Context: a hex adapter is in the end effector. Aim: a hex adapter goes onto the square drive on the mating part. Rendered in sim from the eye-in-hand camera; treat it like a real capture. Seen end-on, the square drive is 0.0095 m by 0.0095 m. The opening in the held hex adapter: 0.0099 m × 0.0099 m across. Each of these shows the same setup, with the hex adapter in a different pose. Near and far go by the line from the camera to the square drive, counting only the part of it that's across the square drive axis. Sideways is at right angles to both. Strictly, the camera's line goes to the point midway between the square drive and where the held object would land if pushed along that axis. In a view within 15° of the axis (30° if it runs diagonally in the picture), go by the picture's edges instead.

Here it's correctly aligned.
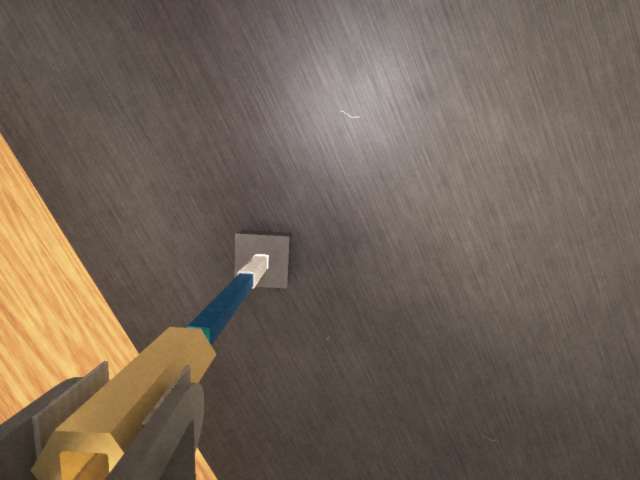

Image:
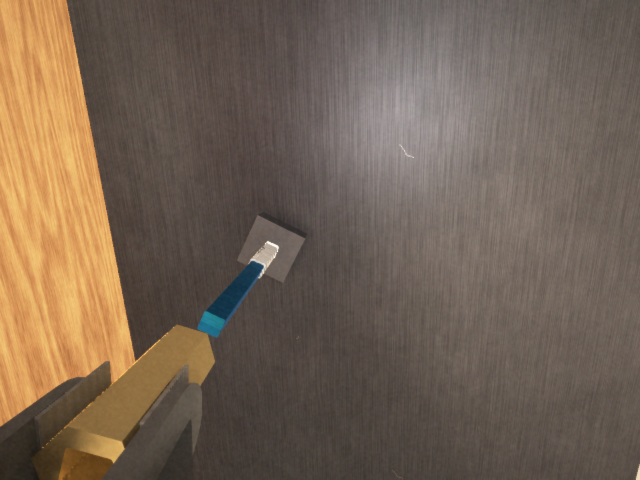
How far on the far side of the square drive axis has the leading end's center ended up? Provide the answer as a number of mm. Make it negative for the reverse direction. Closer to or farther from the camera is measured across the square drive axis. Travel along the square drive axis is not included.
1.4
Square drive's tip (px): (211, 324)
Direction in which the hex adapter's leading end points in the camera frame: [-0.01, -0.16, 0.99]
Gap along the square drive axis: 19.4 mm

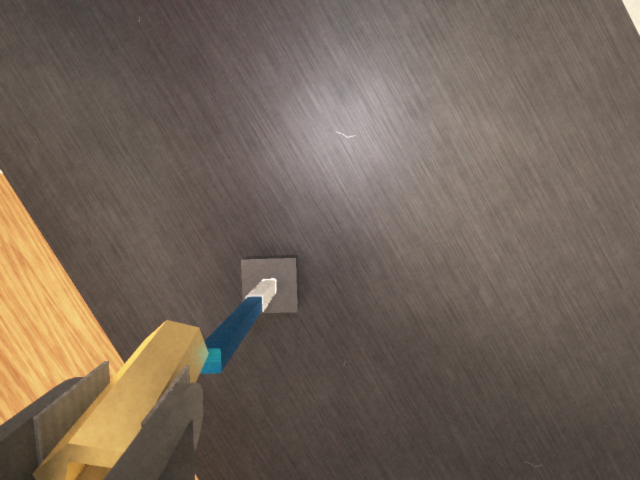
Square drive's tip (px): (208, 361)
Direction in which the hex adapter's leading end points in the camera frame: [-0.08, -0.27, 0.96]
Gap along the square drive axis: 2.6 mm

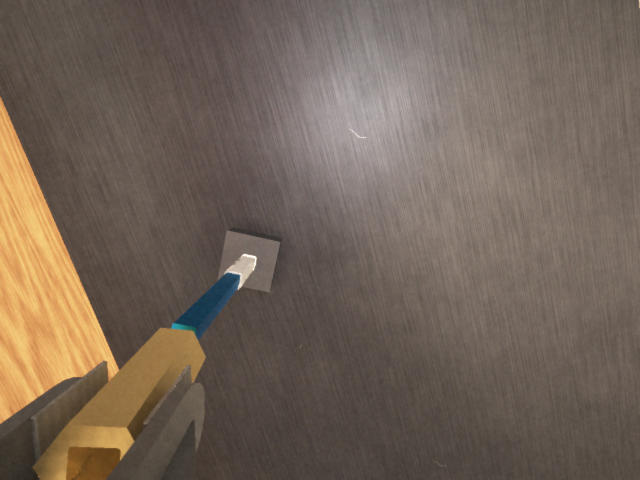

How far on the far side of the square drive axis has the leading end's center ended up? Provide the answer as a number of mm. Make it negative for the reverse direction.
0.1
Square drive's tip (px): (182, 336)
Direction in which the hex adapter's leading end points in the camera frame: [-0.13, -0.13, 0.98]
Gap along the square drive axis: 10.8 mm

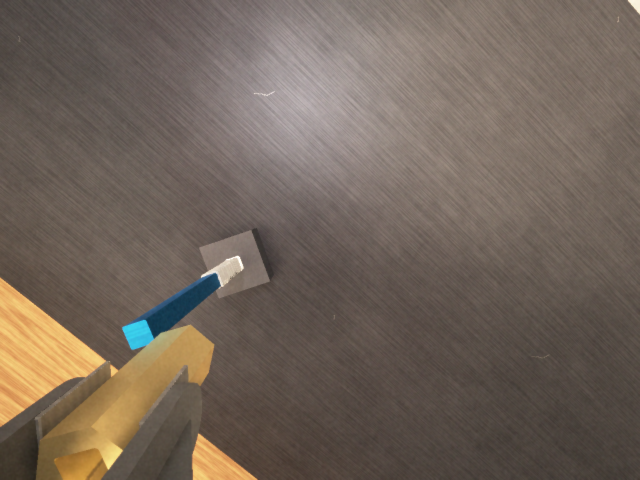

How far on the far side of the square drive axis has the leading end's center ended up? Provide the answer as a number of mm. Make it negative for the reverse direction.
-10.7
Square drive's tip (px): (138, 334)
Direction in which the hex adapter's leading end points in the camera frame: [-0.01, -0.16, 0.99]
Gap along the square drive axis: 3.8 mm

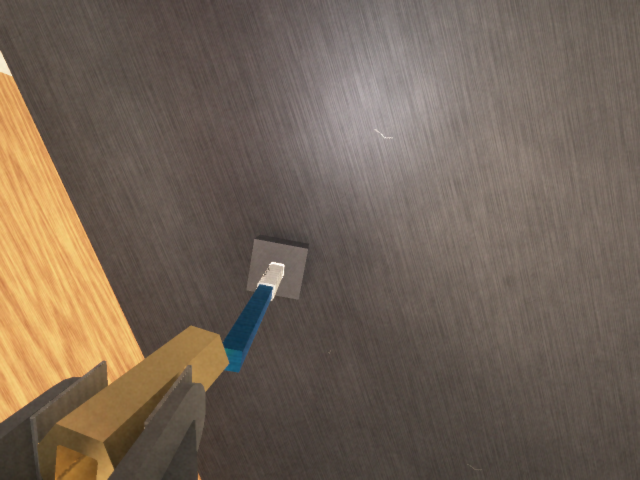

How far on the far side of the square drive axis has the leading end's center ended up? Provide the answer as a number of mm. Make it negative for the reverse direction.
-2.7
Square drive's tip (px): (229, 360)
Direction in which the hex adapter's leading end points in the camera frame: [0.17, -0.15, 0.97]
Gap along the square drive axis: 7.9 mm

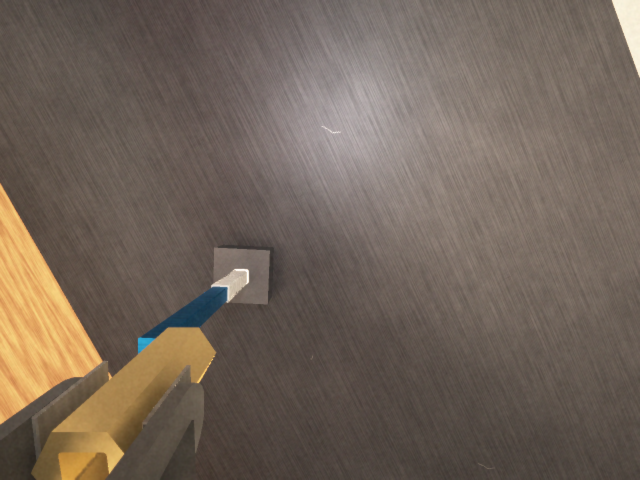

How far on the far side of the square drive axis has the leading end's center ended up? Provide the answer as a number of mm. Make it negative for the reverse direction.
-10.4
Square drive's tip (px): (150, 350)
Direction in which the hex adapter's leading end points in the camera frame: [-0.01, -0.16, 0.99]
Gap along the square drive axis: 2.2 mm

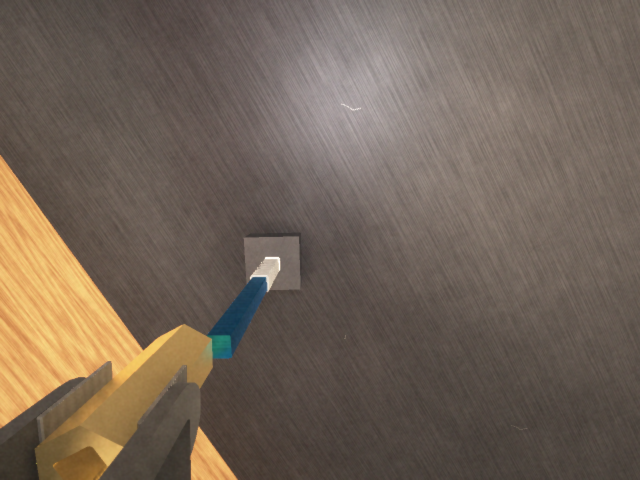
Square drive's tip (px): (218, 347)
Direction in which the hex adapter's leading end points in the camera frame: [-0.01, -0.16, 0.99]
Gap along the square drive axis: 5.1 mm
